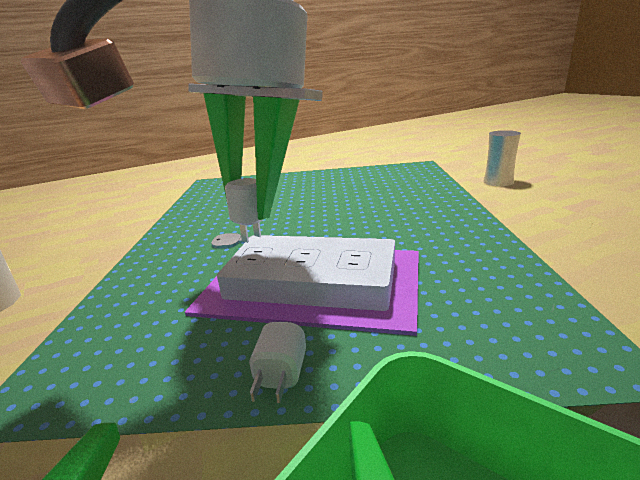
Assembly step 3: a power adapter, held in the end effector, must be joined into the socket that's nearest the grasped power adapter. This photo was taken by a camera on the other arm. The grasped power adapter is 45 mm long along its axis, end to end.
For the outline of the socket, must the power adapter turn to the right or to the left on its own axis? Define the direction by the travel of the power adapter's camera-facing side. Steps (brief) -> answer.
Across its lower end, its midline runs from (244, 242) to (258, 236)
Matched to the socket, that would run from (247, 242) to (255, 235)
So it's rolled about 24° to the left
Final answer: right
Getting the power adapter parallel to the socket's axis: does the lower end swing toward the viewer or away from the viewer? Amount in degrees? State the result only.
away, 3 degrees
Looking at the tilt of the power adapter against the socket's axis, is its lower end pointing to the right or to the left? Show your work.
Lower end at (251, 239)
30 mm back along its center line: (246, 201)
If it were straight, that would be at (245, 202)
The difference has a component of 1.8 px to the right
At about 1.39 px/mm, that's 1.8 / 1.39 = 1.3 mm
Its tail end leans asin(1.3 / 30) = 2° that way, so its lower end points to the left
Final answer: left
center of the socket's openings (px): (254, 255)
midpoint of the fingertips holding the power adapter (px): (248, 214)
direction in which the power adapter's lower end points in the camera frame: [0.05, 0.92, 0.40]
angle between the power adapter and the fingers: 8 degrees
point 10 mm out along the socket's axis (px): (252, 243)
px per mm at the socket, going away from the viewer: 0.6
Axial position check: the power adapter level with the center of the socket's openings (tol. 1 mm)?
no
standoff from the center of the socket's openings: 13.0 mm
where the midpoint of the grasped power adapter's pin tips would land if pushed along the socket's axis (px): (254, 254)
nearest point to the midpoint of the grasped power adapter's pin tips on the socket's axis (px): (252, 240)
